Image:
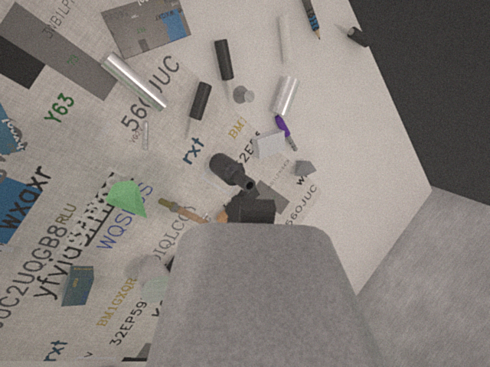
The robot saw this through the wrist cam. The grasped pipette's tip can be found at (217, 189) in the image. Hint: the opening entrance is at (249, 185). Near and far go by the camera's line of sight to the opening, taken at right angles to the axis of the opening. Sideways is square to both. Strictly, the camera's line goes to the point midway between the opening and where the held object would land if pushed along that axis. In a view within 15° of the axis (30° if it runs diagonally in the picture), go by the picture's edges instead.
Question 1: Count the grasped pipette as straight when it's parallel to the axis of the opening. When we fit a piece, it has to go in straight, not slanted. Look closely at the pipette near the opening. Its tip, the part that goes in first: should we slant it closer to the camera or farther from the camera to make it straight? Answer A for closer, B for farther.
B
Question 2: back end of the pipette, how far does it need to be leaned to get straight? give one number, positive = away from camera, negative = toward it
-5.4°
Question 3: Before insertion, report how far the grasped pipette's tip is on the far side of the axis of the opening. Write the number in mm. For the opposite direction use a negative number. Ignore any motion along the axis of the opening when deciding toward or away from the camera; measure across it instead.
-46.9
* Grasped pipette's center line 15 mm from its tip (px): (226, 199)
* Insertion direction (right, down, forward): [-0.50, -0.37, 0.78]
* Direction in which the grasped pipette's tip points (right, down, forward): [-0.50, -0.48, 0.72]
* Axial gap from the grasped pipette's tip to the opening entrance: 29.2 mm
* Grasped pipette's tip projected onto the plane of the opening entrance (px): (203, 176)
